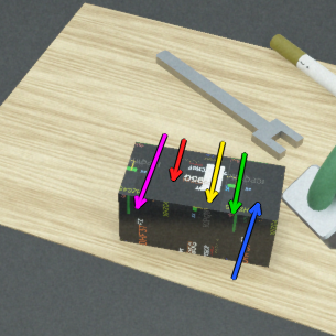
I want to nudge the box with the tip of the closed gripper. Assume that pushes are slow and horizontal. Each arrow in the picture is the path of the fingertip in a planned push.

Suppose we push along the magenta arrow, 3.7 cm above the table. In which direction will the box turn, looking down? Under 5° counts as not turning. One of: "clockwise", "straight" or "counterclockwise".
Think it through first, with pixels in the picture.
The push goes from (164, 135) to (137, 206).
In the picture, it goes mostly down.
The center of mass is at (201, 204). Projected to the push's height, it's at (202, 196).
The push's line passes left of the center of mass.
Pushing down, left of the center of mass, turns it counterclockwise.
Answer: counterclockwise
